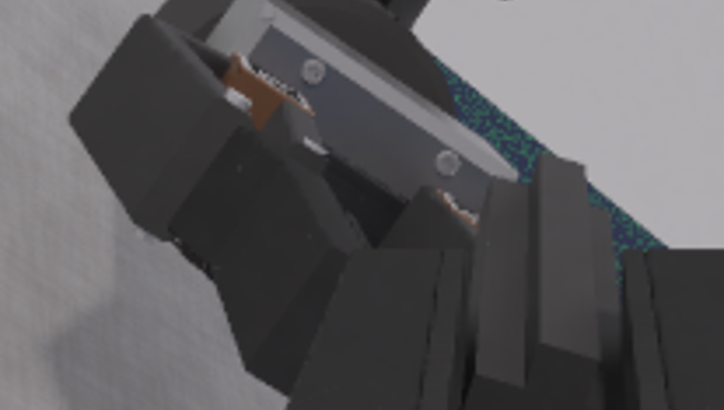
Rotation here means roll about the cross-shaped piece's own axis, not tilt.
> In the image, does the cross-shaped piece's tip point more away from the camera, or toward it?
Away
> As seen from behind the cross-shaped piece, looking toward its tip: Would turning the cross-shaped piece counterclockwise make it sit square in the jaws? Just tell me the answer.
Yes
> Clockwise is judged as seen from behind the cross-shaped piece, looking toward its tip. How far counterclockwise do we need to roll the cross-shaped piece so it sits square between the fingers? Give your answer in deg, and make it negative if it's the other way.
18
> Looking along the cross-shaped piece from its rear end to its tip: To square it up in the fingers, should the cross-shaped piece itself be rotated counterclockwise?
Yes
